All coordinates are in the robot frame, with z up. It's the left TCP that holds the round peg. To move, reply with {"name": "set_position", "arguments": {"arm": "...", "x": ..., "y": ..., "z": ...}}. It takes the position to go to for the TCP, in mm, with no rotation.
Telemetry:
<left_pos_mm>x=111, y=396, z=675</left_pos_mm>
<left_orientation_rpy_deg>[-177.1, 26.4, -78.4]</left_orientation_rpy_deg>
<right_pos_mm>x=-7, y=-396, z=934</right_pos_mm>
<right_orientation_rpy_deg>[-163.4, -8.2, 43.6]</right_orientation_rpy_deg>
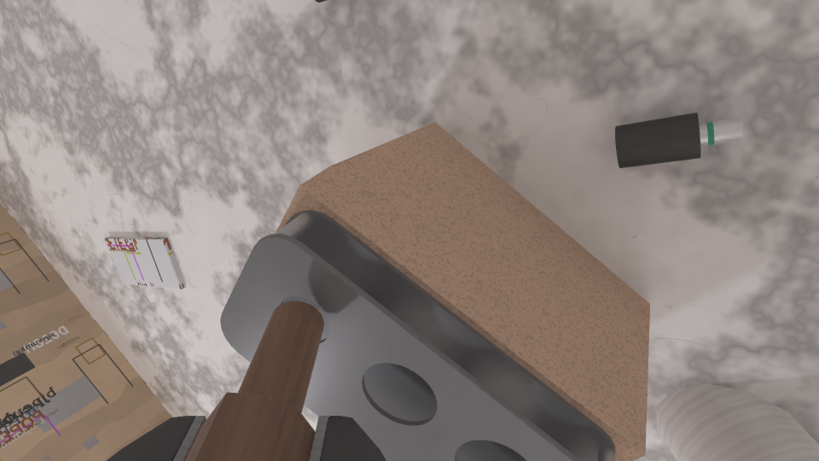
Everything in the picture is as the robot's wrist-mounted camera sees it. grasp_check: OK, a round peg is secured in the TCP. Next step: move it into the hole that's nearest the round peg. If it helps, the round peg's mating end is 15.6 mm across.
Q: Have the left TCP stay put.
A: {"name": "set_position", "arguments": {"arm": "left", "x": 111, "y": 396, "z": 675}}
